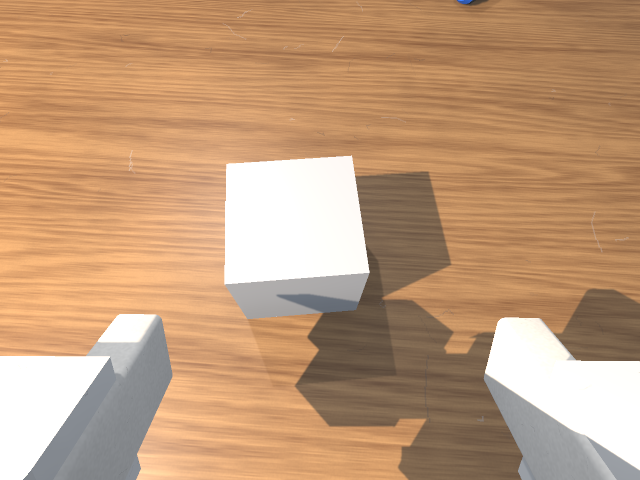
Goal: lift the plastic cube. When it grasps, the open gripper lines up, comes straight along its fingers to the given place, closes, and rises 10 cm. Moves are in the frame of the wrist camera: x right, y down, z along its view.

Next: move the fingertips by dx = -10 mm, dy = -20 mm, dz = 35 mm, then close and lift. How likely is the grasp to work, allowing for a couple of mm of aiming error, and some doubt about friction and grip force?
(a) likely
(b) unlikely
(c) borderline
a

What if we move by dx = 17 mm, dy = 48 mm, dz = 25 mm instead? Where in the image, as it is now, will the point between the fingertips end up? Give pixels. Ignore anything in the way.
(380, 476)

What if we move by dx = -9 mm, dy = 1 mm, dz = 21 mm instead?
(299, 334)
